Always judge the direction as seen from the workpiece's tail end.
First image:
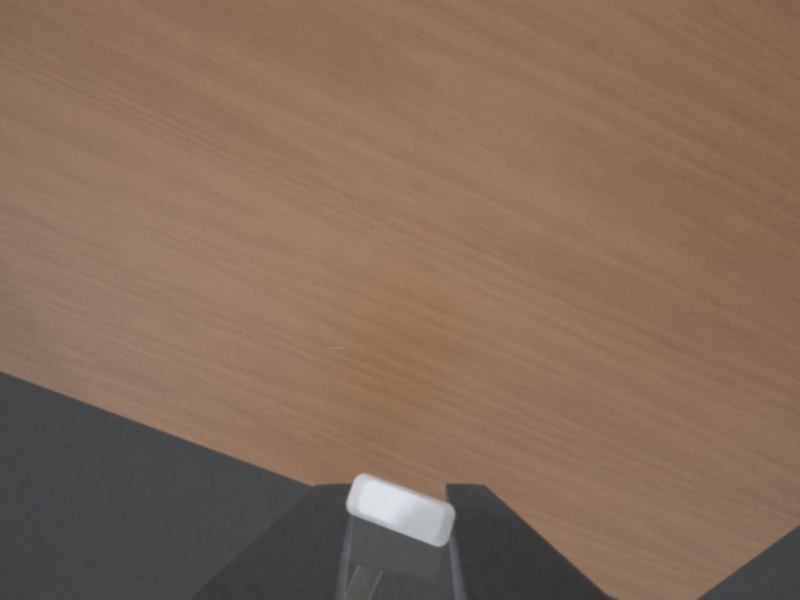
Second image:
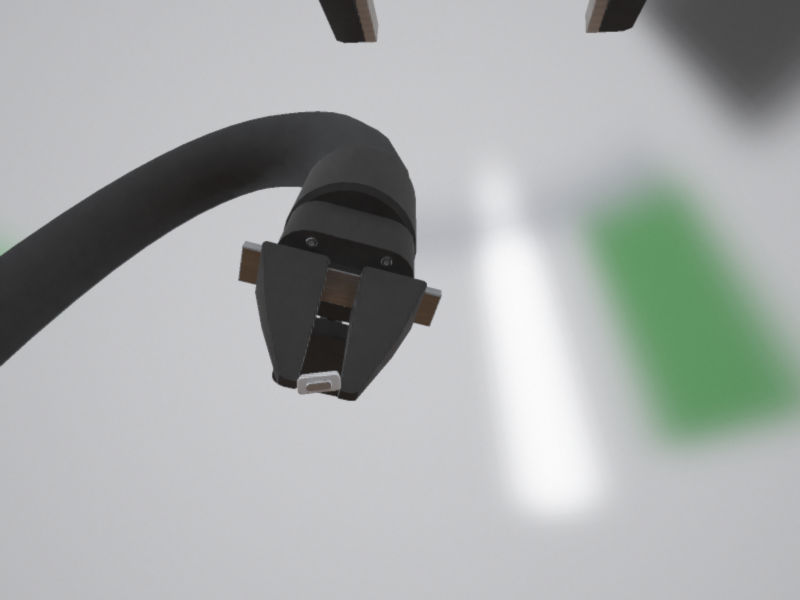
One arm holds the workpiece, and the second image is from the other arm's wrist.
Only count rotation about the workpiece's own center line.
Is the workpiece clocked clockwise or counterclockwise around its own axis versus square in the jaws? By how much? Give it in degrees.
Clockwise, 19°
